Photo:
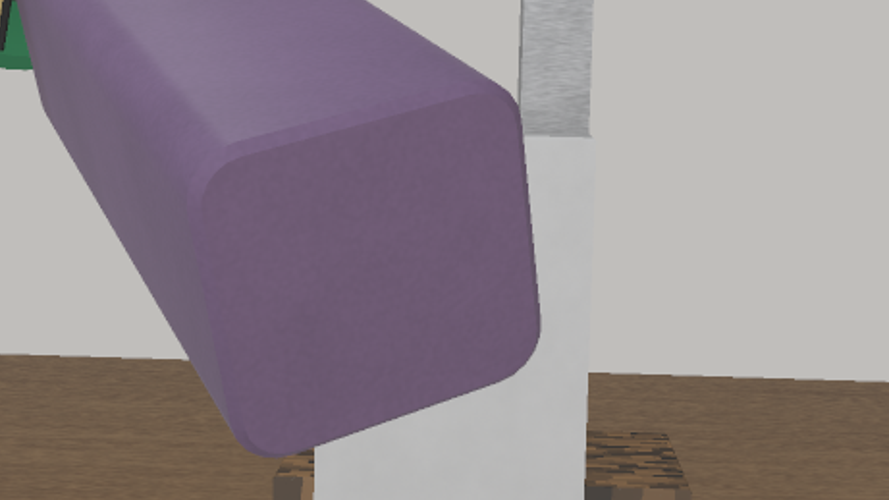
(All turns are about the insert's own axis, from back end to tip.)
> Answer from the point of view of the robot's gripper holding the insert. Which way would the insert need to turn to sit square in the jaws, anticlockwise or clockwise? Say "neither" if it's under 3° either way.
Anticlockwise
